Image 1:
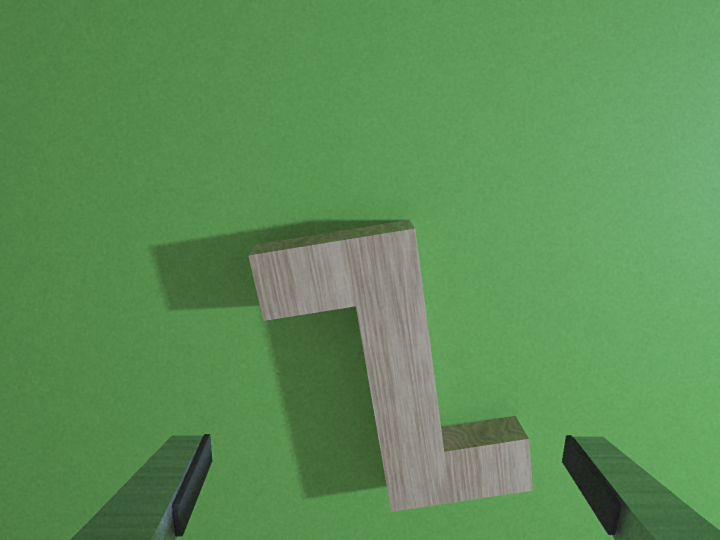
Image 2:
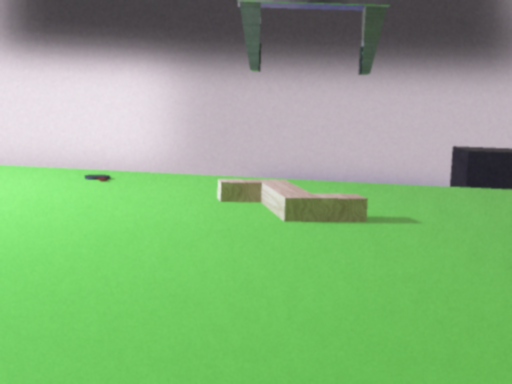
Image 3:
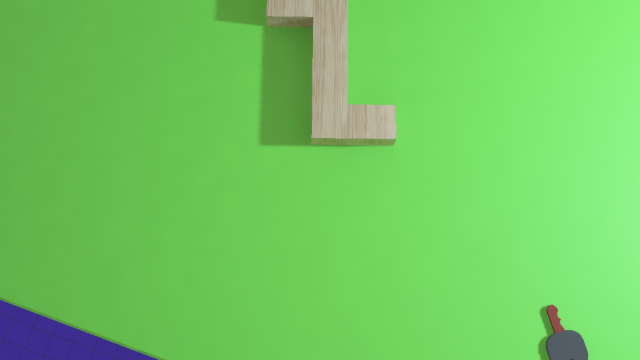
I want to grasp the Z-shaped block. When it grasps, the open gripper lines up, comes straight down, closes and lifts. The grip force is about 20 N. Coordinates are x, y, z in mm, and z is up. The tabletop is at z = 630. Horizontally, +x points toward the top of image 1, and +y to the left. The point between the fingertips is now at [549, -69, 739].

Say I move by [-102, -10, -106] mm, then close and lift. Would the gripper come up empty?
Yes
